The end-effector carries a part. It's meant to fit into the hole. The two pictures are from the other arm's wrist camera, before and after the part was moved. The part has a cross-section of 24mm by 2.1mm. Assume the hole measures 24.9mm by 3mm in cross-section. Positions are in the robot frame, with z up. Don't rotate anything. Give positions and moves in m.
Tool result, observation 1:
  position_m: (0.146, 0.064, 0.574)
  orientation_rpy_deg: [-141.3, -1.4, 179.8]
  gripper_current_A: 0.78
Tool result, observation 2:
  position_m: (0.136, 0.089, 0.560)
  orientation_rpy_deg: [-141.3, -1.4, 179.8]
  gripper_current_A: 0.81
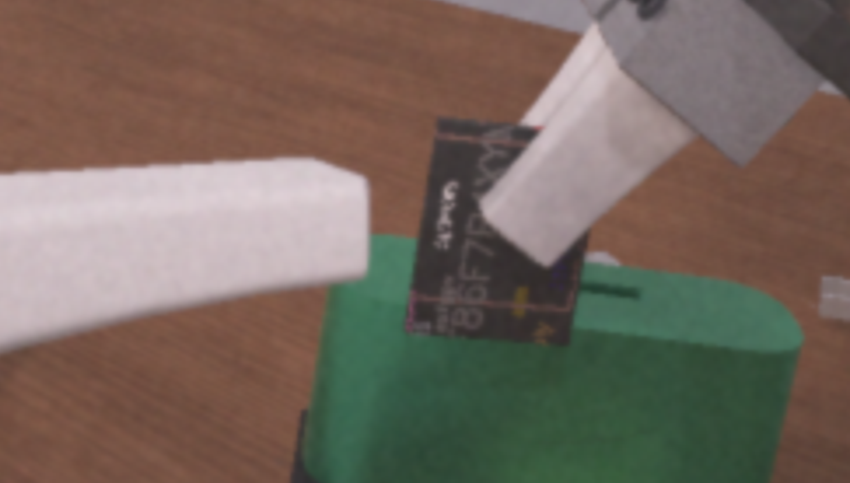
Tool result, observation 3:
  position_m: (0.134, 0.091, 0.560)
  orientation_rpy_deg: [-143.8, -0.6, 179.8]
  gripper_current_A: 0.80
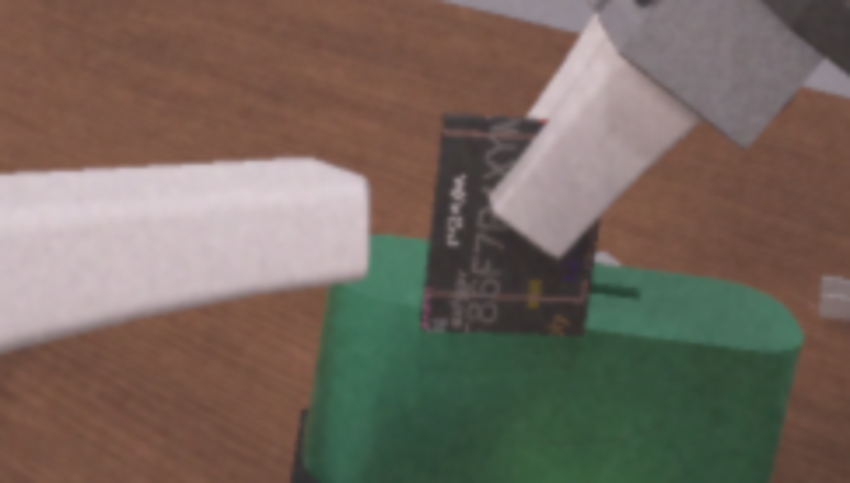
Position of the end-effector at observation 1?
(0.146, 0.064, 0.574)
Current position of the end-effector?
(0.134, 0.091, 0.560)
